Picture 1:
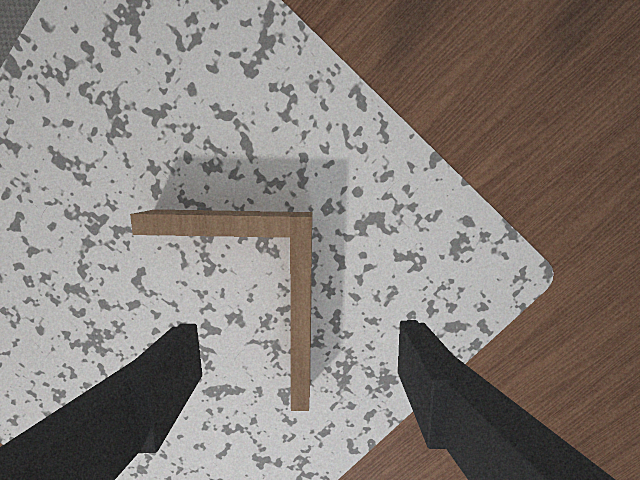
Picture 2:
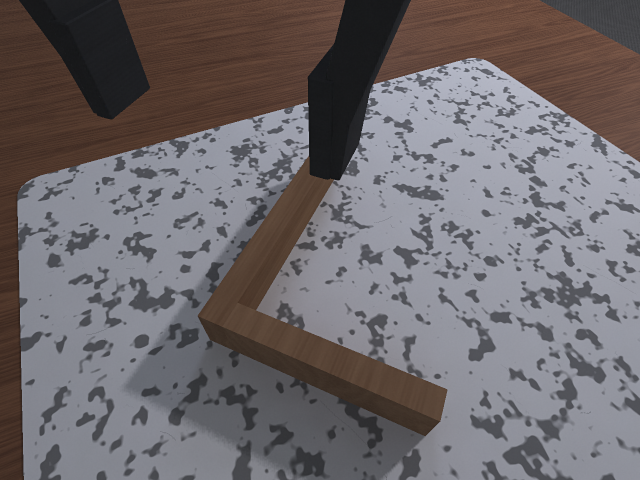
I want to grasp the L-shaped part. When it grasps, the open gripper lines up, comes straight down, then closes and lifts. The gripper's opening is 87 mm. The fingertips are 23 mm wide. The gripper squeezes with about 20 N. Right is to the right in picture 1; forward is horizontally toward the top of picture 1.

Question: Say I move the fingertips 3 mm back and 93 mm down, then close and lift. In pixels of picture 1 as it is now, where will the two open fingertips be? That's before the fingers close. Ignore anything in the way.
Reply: [249, 282] and [365, 280]

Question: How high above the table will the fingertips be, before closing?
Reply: 18 mm

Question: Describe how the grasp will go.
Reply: It's held firmly, and lifts cleanly.

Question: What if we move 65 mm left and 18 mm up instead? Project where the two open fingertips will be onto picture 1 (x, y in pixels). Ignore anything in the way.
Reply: [7, 378] and [238, 375]

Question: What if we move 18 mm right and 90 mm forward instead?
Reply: [226, 134] and [459, 130]

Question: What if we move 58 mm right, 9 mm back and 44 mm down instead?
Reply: [328, 320] and [475, 318]
